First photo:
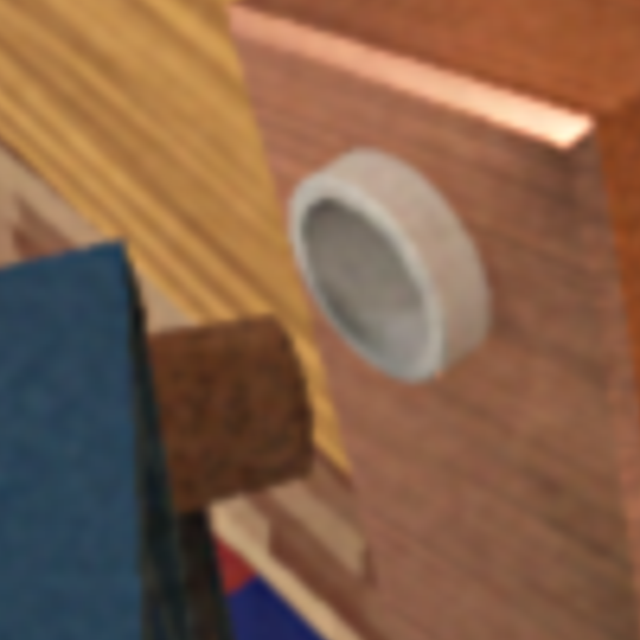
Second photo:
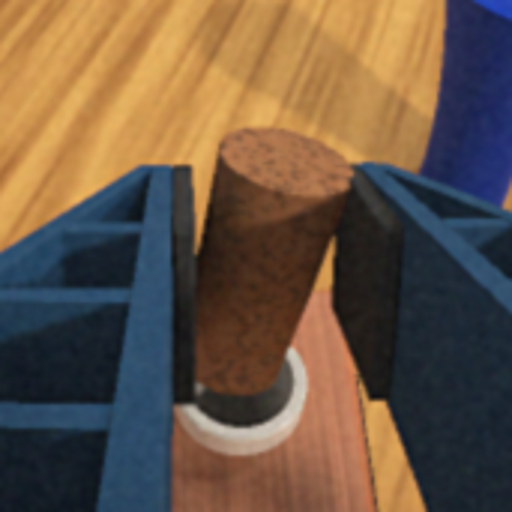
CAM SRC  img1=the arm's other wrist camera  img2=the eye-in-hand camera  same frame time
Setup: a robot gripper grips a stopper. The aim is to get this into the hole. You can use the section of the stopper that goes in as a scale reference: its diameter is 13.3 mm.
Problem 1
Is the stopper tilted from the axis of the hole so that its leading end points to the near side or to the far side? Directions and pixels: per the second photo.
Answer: near side
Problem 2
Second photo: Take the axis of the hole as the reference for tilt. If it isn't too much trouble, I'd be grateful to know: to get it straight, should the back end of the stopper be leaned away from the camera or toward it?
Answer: Toward
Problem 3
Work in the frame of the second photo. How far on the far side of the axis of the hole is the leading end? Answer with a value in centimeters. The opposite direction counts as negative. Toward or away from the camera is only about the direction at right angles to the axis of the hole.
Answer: -0.36
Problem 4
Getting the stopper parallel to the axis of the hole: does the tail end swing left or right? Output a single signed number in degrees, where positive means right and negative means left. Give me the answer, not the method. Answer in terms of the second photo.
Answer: -9.0
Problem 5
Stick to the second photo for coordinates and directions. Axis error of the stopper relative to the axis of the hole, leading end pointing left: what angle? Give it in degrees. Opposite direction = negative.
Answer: 9.0
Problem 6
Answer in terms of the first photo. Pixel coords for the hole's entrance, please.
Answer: [363, 283]
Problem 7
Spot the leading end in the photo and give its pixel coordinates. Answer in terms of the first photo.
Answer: [285, 396]
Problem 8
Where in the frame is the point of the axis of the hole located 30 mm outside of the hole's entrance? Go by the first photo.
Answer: [36, 496]
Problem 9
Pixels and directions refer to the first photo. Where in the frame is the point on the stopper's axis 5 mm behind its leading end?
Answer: [219, 411]
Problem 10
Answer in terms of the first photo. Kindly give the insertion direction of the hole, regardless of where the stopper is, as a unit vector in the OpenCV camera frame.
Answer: [0.82, -0.49, 0.28]
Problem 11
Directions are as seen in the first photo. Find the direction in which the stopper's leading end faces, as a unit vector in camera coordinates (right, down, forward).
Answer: [0.98, -0.20, 0.10]
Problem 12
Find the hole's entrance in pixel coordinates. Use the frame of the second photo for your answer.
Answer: [240, 379]
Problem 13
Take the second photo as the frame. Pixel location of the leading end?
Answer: [229, 360]
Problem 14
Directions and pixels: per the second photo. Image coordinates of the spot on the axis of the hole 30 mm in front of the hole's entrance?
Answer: [254, 237]
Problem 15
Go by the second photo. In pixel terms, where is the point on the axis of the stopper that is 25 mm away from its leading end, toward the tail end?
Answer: [281, 178]
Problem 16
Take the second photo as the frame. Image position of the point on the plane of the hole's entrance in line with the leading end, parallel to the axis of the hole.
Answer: [225, 402]
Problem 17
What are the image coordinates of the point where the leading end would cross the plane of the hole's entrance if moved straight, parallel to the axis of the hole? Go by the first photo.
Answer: [397, 320]
